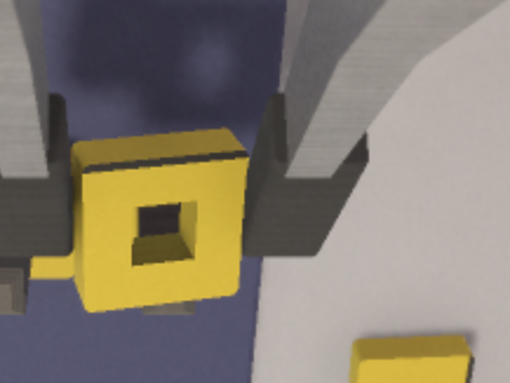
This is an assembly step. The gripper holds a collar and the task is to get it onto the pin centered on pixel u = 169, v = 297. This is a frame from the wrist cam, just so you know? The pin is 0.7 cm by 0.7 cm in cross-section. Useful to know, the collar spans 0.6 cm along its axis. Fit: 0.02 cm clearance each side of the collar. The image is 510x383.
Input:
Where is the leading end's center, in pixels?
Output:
[150, 208]
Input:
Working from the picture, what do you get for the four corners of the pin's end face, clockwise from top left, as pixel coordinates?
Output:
[154, 284], [185, 284], [184, 311], [153, 311]
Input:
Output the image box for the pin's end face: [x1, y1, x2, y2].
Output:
[153, 284, 185, 311]
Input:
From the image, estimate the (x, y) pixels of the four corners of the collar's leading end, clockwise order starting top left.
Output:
[70, 141], [230, 126], [221, 267], [73, 285]
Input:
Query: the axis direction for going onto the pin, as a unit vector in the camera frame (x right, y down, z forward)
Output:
[0.00, -0.56, 0.83]
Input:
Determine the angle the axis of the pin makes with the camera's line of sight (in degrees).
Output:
32
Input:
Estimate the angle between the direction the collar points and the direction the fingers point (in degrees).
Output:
51
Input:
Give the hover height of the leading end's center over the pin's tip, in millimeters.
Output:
4.2
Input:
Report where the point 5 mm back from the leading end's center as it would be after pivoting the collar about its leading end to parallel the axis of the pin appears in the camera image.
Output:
[151, 228]
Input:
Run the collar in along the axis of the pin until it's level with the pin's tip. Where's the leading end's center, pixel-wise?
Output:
[149, 192]
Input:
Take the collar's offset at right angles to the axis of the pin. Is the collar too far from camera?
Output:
No
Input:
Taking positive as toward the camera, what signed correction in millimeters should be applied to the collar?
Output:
-15.1 mm
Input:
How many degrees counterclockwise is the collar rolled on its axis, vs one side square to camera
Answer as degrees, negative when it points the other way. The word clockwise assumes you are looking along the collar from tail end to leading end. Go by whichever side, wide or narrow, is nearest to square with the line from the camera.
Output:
-27
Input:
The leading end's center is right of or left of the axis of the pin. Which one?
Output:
Left
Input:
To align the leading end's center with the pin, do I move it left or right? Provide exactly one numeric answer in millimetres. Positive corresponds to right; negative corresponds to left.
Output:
1.5
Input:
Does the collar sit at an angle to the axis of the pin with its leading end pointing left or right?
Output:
Left
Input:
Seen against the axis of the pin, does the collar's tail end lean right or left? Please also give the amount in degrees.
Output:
13° right
